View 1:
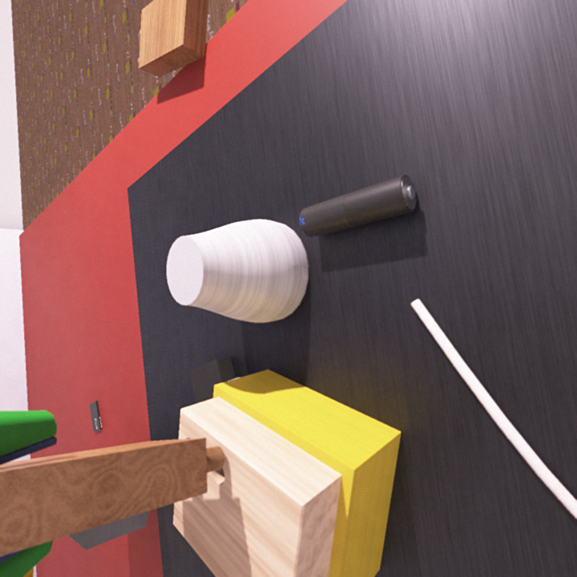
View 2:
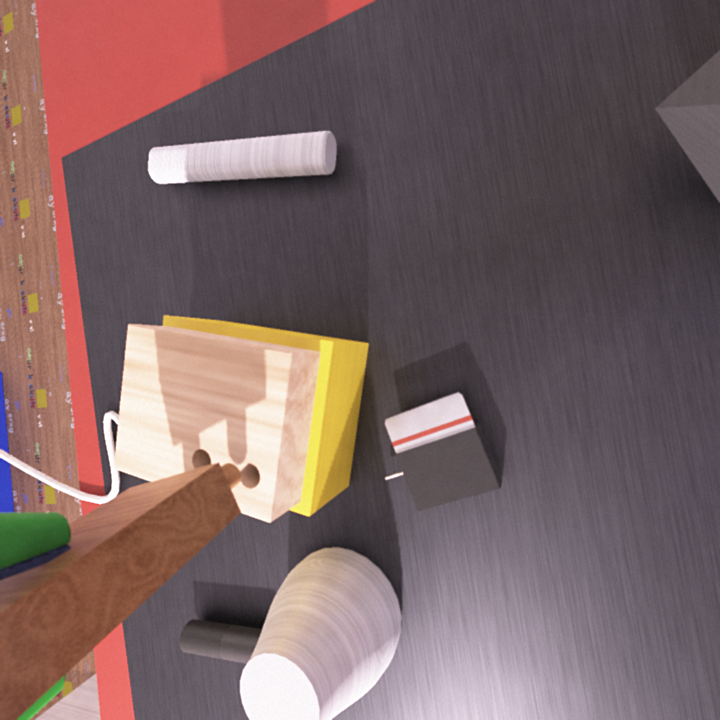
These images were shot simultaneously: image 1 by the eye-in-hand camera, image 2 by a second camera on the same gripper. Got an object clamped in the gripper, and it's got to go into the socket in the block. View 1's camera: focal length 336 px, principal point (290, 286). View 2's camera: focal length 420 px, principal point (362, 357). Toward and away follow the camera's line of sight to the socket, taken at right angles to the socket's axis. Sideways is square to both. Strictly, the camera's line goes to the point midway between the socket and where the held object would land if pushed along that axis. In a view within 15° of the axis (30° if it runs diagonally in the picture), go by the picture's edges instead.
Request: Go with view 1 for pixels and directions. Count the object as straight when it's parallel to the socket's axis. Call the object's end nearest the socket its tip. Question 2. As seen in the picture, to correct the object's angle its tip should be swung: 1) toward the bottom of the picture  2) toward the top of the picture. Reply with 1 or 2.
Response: 2
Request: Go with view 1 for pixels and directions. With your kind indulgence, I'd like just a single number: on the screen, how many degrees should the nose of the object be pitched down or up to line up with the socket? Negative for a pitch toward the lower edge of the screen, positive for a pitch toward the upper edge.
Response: +10°
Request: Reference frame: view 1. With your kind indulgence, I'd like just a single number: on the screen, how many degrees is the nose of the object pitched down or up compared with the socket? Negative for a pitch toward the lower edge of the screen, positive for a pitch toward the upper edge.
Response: -10°
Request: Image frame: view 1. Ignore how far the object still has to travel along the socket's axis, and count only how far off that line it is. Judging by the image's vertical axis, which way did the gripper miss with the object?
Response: Up
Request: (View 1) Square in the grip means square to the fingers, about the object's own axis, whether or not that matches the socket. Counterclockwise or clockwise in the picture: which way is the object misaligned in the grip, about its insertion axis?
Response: counterclockwise
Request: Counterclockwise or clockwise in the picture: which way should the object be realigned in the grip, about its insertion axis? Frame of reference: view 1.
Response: clockwise
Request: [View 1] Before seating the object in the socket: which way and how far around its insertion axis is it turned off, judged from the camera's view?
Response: counterclockwise 27°
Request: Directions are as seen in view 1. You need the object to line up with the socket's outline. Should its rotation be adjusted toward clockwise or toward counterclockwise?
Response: It should be adjusted toward clockwise.
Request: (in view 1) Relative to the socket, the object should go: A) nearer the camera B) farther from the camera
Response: B
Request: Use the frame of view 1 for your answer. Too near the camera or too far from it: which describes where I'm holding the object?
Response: Too near the camera.
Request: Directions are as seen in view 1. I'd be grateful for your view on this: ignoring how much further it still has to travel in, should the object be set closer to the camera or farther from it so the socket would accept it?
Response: farther
